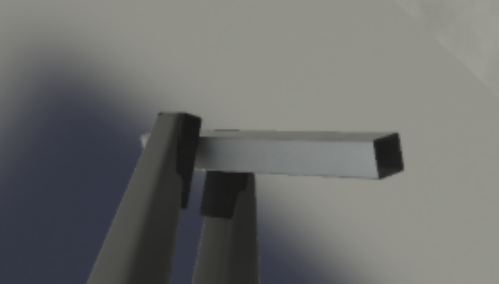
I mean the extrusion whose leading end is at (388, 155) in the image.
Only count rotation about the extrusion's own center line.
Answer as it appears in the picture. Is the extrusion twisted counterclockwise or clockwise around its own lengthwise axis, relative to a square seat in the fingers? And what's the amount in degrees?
counterclockwise, 26°
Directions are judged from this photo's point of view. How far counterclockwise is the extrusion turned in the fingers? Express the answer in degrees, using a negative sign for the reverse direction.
26
